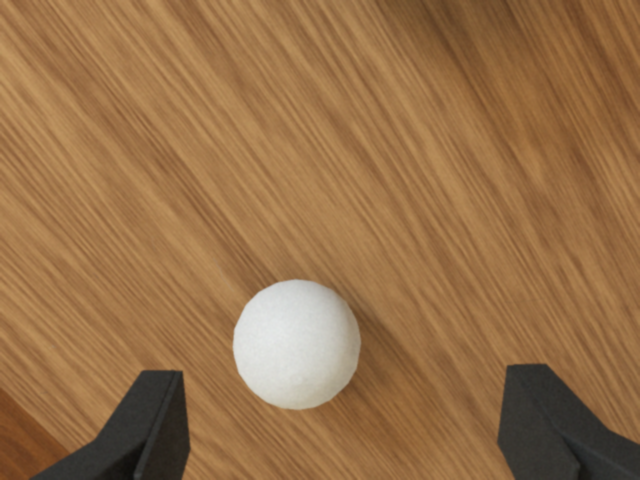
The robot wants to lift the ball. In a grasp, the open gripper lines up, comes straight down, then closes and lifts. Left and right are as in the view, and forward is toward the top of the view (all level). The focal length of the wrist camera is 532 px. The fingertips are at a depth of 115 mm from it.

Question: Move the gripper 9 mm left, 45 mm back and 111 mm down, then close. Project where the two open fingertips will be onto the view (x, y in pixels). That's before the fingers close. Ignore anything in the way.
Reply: (227, 337) and (382, 335)

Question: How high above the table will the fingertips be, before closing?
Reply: 30 mm

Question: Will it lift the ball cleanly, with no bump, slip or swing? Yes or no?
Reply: Yes
